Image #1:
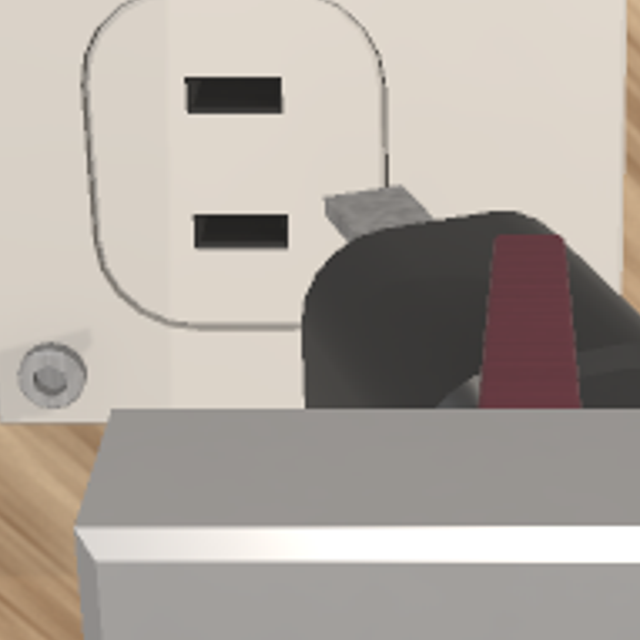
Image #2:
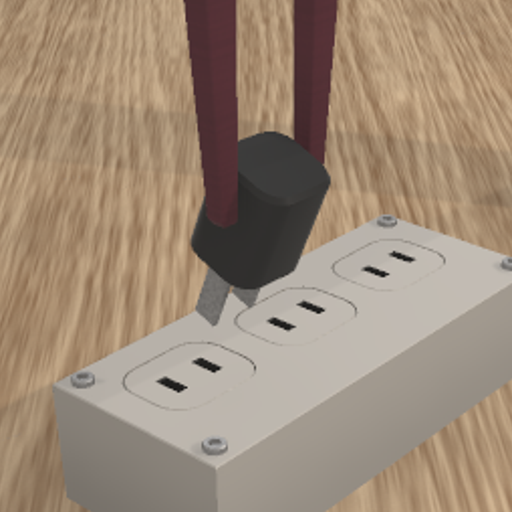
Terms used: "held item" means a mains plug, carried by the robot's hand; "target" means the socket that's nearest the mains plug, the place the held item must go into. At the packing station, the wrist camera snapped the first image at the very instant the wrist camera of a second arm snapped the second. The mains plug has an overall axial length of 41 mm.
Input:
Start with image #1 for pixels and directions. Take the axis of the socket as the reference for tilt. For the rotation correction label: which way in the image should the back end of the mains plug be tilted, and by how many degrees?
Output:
Left, 21°

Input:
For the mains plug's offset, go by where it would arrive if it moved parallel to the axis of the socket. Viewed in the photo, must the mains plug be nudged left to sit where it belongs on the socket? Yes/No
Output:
Yes

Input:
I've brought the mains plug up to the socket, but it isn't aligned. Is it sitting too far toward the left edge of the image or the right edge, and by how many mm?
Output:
The right edge, 11.9 mm

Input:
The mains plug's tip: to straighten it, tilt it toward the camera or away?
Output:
Toward, by 7°.

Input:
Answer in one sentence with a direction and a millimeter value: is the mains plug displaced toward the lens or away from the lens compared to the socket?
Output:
It is displaced 3.1 mm toward the lens.

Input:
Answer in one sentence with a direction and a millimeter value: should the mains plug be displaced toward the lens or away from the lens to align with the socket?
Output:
It should be displaced 3.1 mm away from the lens.
